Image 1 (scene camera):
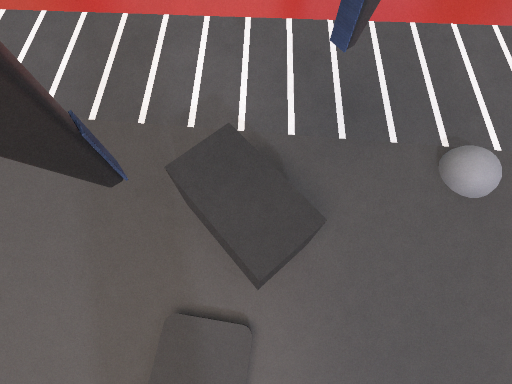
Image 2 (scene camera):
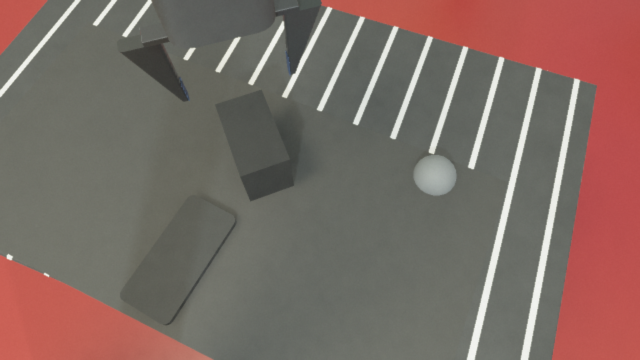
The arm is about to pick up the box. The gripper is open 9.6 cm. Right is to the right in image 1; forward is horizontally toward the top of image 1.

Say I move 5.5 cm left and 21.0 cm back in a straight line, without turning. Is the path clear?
Yes.
